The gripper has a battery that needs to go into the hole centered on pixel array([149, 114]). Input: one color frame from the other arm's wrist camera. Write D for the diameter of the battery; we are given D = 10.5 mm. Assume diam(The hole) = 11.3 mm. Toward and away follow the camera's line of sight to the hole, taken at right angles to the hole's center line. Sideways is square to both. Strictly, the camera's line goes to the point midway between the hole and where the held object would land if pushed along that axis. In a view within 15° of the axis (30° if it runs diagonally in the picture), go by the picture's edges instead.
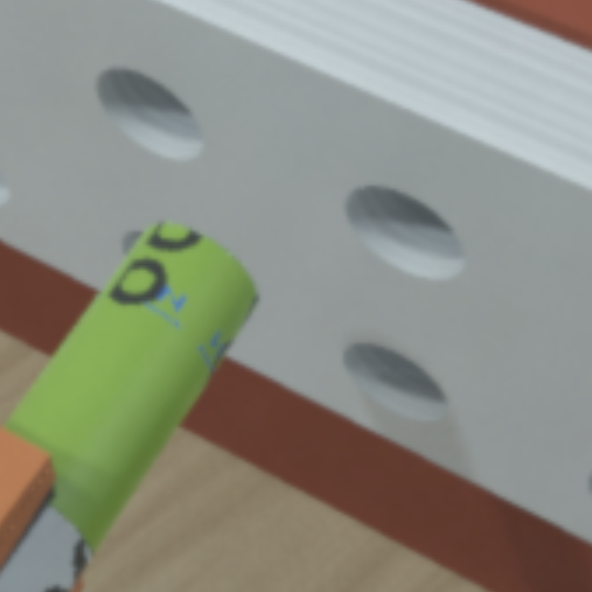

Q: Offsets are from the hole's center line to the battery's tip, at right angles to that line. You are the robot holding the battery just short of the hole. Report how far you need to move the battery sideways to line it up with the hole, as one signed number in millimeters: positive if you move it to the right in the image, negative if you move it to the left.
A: -11 mm

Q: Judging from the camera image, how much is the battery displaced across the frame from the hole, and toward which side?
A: 11 mm toward the right

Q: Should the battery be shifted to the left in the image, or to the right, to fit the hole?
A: It should be shifted to the left.

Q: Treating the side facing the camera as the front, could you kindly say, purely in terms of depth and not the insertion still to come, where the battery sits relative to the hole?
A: In front of it
